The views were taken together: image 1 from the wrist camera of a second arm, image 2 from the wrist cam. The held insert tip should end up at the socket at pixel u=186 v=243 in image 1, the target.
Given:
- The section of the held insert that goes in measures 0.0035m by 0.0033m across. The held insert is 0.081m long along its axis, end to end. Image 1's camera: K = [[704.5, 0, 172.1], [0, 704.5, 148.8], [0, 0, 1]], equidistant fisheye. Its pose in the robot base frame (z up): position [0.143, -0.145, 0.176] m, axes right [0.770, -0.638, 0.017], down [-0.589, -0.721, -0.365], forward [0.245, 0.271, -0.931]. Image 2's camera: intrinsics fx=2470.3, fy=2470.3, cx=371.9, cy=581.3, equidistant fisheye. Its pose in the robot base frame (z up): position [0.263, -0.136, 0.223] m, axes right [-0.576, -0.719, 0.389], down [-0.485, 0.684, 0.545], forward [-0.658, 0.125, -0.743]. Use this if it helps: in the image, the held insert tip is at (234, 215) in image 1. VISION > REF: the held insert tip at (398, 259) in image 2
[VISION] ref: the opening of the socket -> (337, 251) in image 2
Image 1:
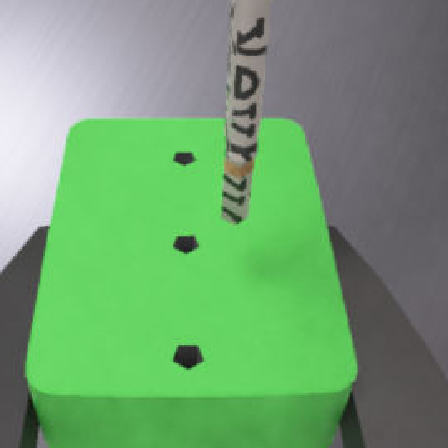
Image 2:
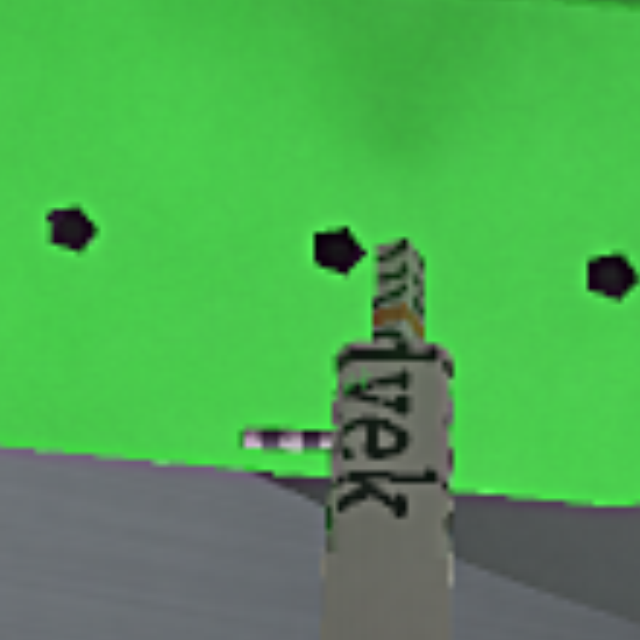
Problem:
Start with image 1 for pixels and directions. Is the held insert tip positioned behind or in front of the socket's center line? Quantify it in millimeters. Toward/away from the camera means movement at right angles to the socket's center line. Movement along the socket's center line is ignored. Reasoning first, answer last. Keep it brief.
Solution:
Image 1: tip at (234, 215), socket at (186, 243)
Image 2: tip at (398, 259), socket at (337, 251)
Let g be the gap along the axis, d the offset away from image 1's camera, and s the offset to the right in image 1
s ≈ 6.2 mm
In image 1 it looks 3.7 mm out along the axis: 0.7 g + 0.71 d - 0.03 s = 3.7
In image 2 it looks 4.0 mm across the axis (right is positive): -0.98 d - 0.18 s = 4.0
Solving: g = 10.8 mm, d = -5.2 mm
Final answer: In front, 5.2 mm

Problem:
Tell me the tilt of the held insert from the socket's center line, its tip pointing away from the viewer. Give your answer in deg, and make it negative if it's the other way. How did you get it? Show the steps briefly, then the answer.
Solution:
If it were straight, the held insert would be seen about 47° from end-on
It's seen about 41° from end-on
Its back end leans 47 - 41 = 6° toward the viewer, so its tip points away from the viewer
Final answer: 6

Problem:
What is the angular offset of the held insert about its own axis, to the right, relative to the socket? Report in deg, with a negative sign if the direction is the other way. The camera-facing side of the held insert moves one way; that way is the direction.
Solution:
0
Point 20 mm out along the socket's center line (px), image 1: (187, 129)
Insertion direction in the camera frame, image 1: [0.00, 0.79, 0.61]
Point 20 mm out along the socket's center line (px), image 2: (290, 399)
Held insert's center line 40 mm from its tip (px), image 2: (385, 634)
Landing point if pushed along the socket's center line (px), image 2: (418, 185)
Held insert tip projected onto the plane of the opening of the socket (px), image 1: (229, 272)

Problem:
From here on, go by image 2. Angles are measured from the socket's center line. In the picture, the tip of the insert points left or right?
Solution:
left

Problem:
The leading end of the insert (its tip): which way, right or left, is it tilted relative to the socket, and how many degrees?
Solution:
Left, 7°
